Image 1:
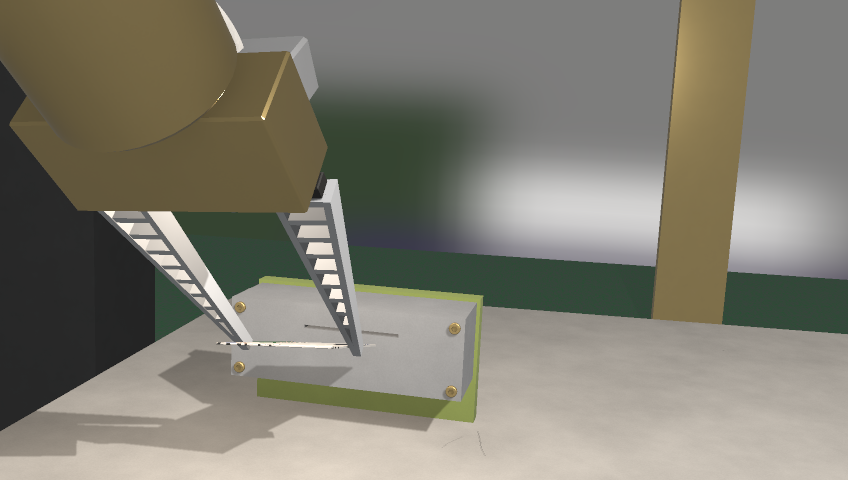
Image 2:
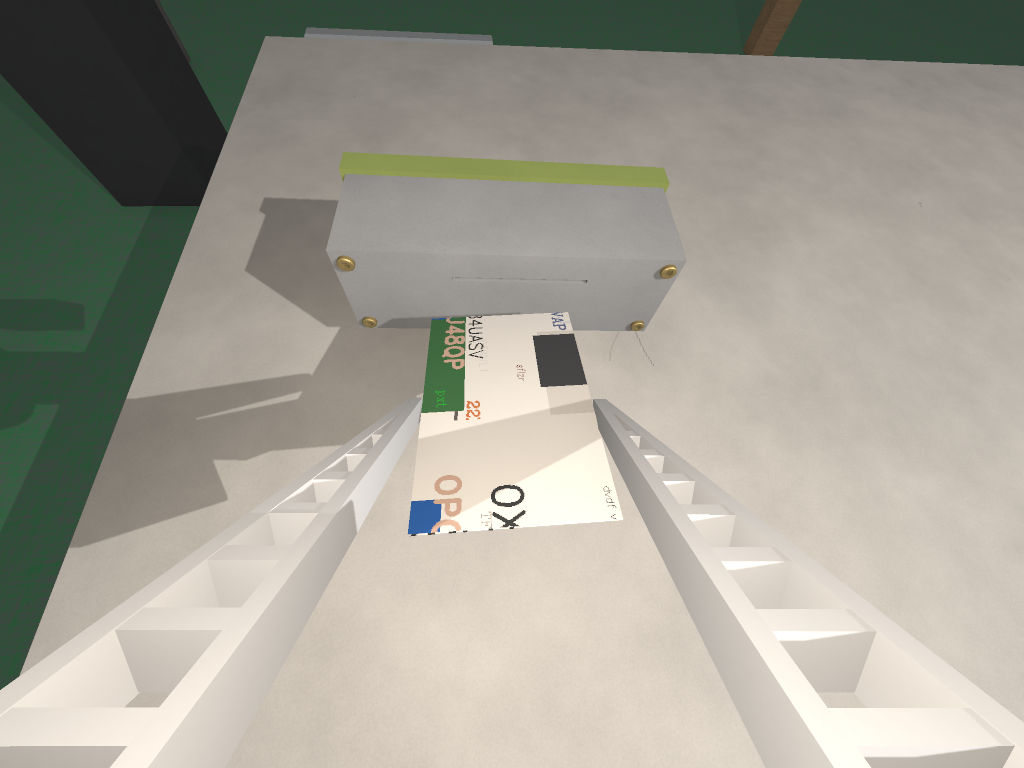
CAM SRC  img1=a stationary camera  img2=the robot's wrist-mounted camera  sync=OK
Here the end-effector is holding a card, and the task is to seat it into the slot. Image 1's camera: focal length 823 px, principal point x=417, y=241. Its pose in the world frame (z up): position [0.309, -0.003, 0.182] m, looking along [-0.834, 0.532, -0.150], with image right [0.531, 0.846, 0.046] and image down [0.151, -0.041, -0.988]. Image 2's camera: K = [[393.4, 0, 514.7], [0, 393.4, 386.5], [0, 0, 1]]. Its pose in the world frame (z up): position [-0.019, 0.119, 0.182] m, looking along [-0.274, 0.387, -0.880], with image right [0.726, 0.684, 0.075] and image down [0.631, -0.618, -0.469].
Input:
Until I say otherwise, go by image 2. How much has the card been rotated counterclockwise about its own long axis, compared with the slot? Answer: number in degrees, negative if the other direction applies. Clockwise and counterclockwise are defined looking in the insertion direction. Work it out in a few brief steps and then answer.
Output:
Across its tip, its midline runs from x=435, y=319 to x=564, y=312
Matched to the slot, that would run from x=434, y=315 to x=563, y=316
So it's rolled about 4° counterclockwise
=> +4

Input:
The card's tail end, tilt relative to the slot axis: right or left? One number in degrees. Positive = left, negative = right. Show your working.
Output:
Tip at x=500, y=315
50 mm back along its center line: x=508, y=414
If it were straight, that would be at x=503, y=434
The difference has a component of 6.1 px right
At about 3.08 px/mm, that's 6.1 / 3.08 = 2.0 mm
Its tail end leans asin(2.0 / 50) = 2° that way, so its tip points left
=> -2

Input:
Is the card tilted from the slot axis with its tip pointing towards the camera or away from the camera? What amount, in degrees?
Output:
away, 14°

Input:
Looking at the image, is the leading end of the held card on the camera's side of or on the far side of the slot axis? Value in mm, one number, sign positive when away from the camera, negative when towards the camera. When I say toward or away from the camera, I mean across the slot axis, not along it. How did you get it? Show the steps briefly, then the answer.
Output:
Image 2: tip at x=500, y=315, slot at x=520, y=280
Image 1: tip at x=328, y=343, slot at x=350, y=331
Let g be the gap along the axis, d the offset away from image 2's camera, and s the offset to the right in image 2
s ≈ -8.7 mm
In image 2 it looks 13.0 mm out along the axis: 0.73 g + 0.68 d + 0.02 s = 13.0
In image 1 it looks -2.7 mm across the axis (down is positive): 0.79 d + 0.62 s = -2.7
Solving: g = 14.9 mm, d = 3.4 mm
=> +3.4
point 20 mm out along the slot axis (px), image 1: x=340, y=340
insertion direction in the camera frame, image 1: [0.21, -0.14, 0.97]
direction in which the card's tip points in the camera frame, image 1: [0.18, 0.11, 0.98]
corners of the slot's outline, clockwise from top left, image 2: x=452, y=277, x=586, y=280, x=585, y=283, x=453, y=280
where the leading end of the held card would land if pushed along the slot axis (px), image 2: x=499, y=287
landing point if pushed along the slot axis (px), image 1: x=336, y=337

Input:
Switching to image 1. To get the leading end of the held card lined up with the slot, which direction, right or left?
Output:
right

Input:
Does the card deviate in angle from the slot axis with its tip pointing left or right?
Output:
left

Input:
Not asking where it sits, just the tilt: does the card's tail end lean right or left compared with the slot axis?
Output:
right
